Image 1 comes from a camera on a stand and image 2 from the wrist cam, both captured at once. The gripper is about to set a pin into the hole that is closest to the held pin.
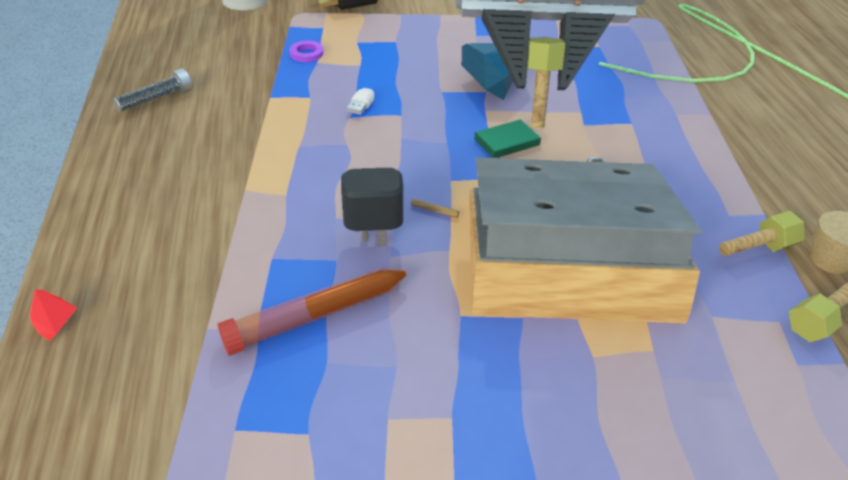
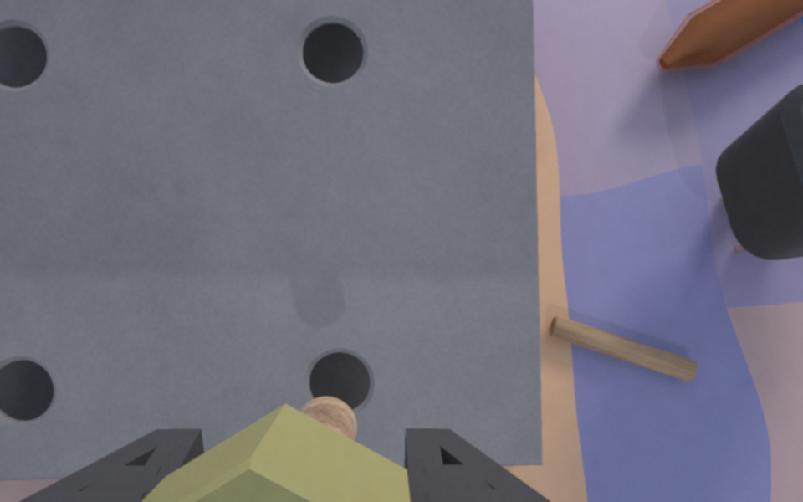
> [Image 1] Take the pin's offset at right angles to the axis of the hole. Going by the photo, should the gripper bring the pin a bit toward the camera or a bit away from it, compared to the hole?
A bit toward the camera, 1 mm.

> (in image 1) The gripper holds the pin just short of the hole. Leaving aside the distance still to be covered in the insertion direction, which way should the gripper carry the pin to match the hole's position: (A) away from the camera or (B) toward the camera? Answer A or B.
B
